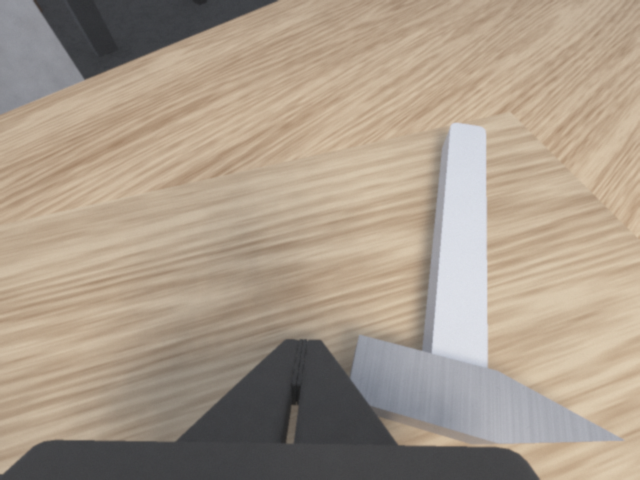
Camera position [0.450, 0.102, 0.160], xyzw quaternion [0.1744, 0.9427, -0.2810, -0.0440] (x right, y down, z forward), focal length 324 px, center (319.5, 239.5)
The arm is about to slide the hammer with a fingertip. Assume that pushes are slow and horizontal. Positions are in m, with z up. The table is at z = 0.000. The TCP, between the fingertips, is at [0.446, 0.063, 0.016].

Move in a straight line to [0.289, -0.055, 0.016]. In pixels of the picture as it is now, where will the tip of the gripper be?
[457, 108]

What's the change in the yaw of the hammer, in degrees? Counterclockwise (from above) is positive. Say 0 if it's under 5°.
0

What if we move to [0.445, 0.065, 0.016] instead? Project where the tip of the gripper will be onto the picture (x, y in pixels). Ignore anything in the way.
[306, 351]
